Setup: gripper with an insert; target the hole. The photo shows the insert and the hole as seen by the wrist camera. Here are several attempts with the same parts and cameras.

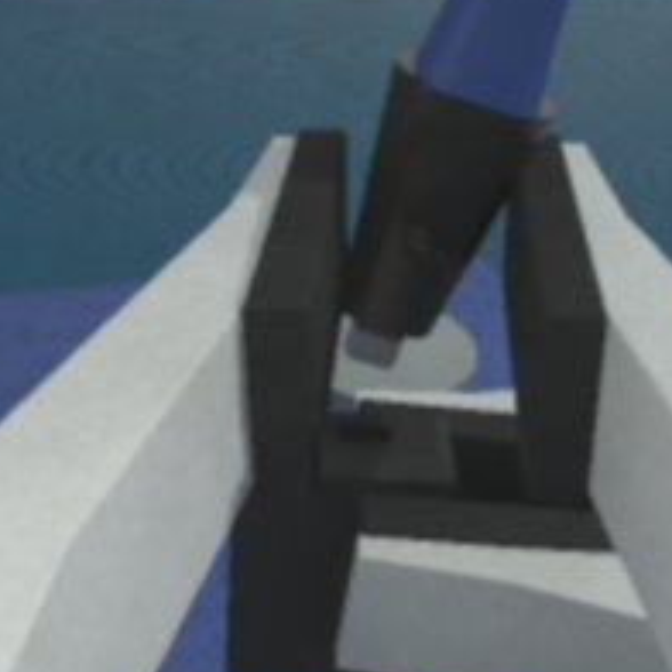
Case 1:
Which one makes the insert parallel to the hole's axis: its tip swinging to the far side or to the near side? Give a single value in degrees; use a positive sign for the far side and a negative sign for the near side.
1.3
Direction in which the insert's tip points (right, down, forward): [-0.32, 0.87, 0.37]

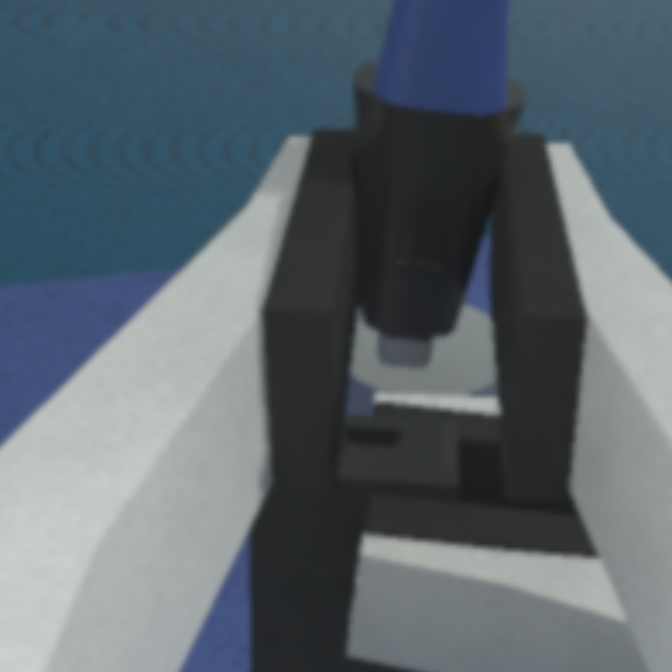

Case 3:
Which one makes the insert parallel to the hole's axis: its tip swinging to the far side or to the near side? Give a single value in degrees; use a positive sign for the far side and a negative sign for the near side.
-1.5
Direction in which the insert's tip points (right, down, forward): [-0.11, 0.88, 0.46]

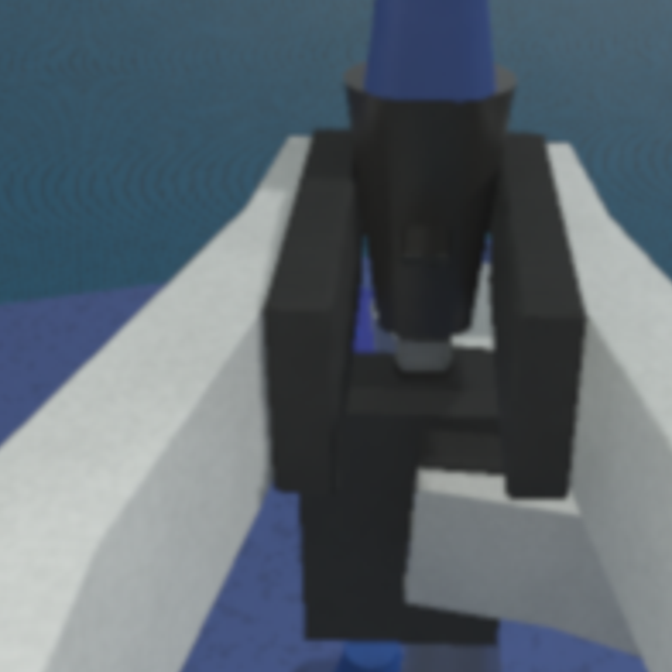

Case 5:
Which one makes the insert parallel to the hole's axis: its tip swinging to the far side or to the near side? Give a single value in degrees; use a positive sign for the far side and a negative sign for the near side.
0.0
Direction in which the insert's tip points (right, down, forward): [-0.01, 0.91, 0.42]

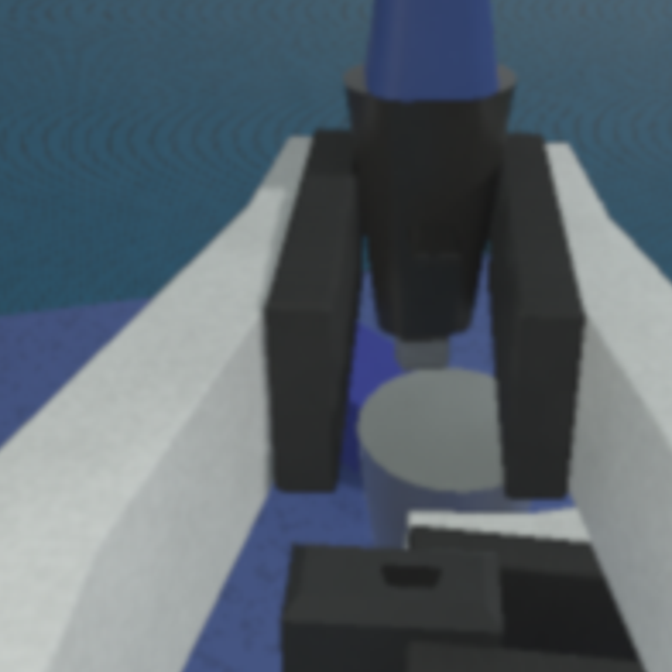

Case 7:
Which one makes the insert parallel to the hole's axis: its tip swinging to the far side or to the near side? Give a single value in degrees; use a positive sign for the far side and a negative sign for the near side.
2.4
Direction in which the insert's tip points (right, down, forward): [-0.01, 0.91, 0.42]

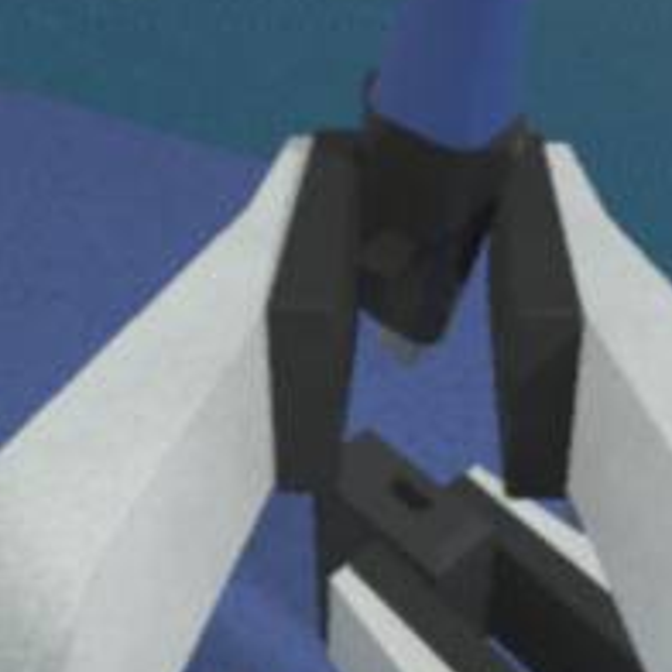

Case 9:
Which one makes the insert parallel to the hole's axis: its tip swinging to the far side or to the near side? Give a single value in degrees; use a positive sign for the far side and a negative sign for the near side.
-7.1
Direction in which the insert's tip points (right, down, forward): [-0.13, 0.81, 0.57]

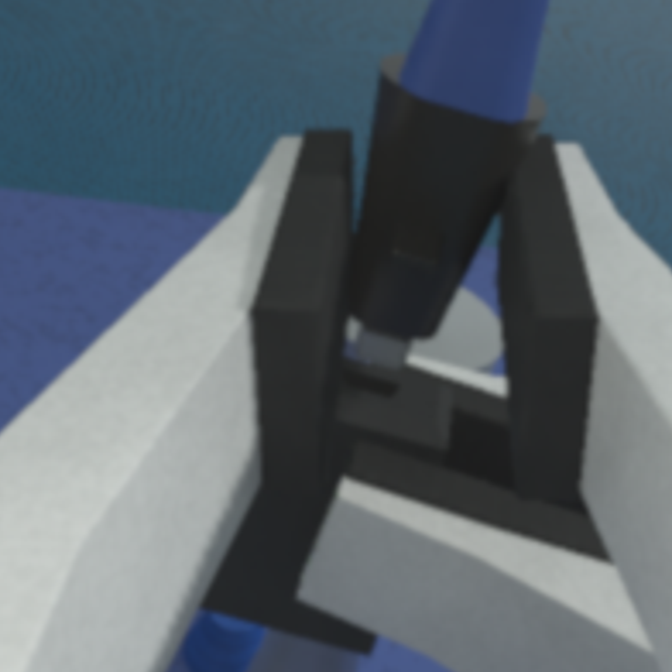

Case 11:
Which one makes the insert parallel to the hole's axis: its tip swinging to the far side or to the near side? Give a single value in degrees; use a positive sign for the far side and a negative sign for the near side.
0.1
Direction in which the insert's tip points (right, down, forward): [-0.25, 0.87, 0.43]

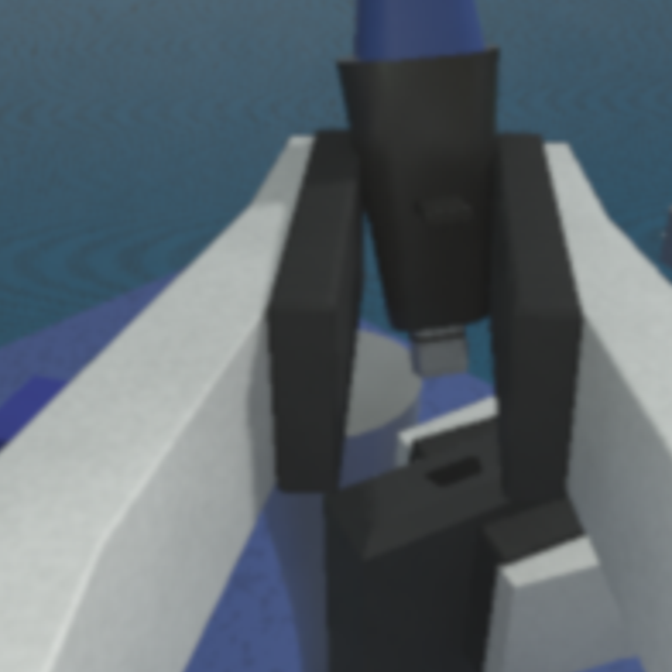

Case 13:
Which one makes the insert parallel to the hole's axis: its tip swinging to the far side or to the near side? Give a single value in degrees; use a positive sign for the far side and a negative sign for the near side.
14.7
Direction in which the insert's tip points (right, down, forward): [0.08, 0.98, 0.17]

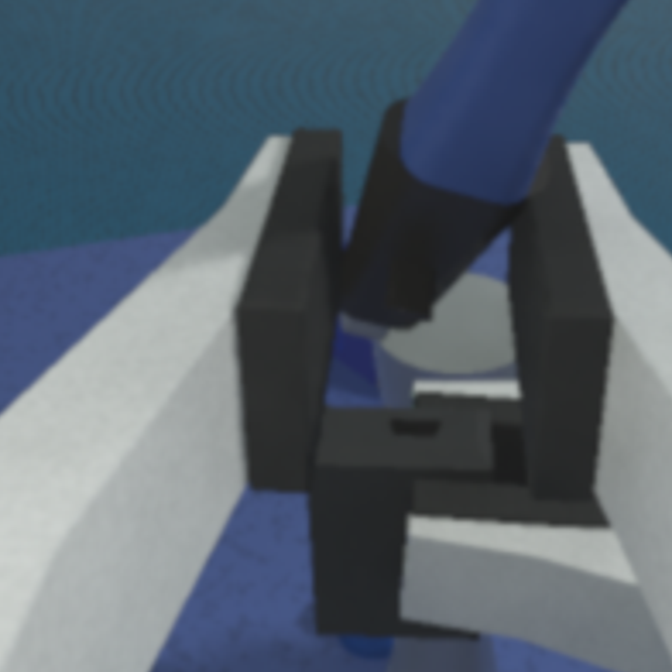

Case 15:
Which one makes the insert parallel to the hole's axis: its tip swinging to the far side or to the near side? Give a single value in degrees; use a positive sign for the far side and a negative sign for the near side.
-18.2
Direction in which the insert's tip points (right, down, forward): [-0.31, 0.63, 0.71]
